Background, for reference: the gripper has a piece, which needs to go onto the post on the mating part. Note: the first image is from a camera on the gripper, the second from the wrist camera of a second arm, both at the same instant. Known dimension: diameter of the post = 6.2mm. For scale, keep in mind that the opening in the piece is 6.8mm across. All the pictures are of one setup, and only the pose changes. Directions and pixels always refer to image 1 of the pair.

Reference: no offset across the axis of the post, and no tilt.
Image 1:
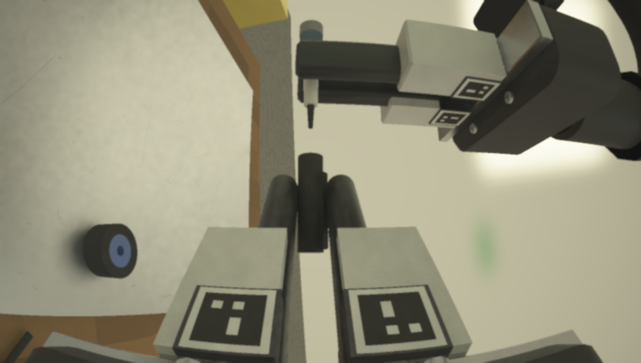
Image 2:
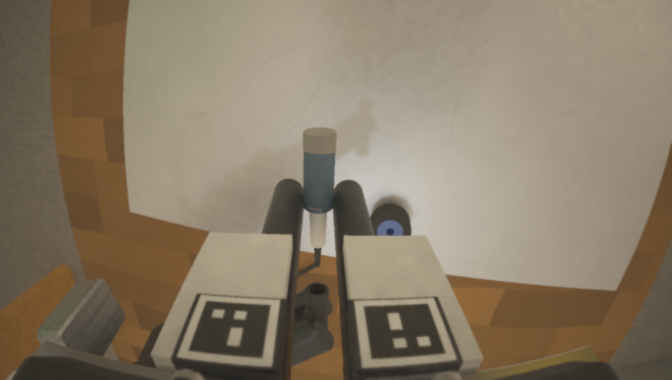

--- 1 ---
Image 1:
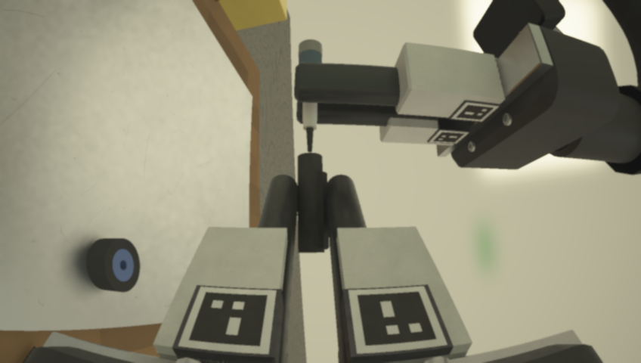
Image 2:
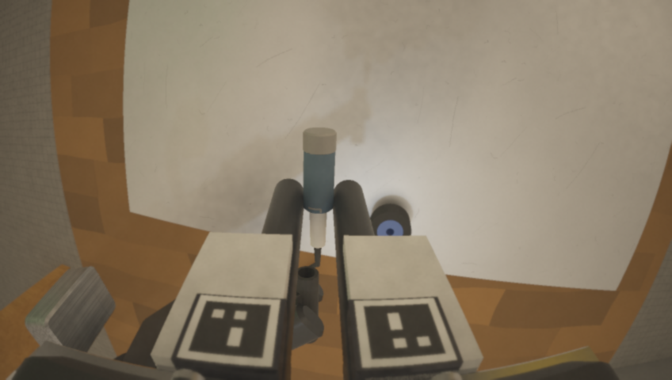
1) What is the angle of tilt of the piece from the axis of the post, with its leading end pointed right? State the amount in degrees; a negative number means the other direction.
-0.7

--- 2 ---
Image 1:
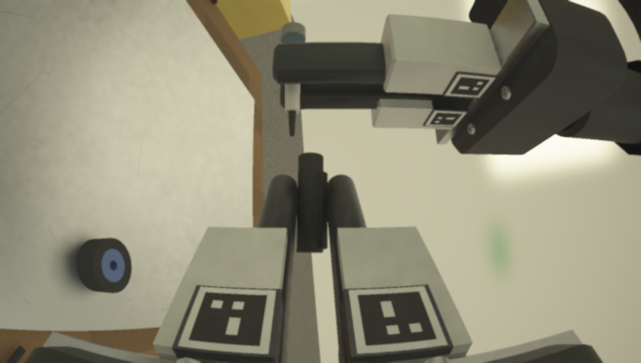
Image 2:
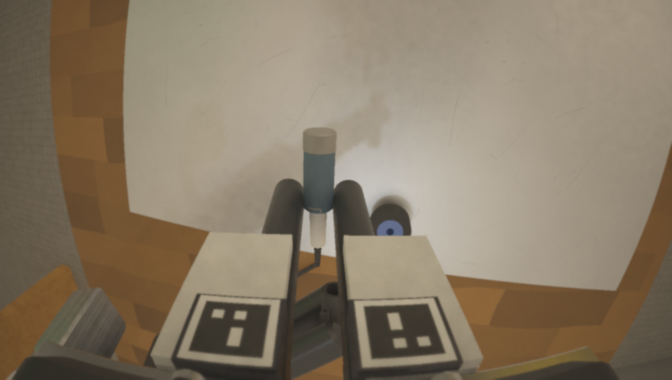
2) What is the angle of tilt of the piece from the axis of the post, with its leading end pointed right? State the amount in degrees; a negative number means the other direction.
+1.8
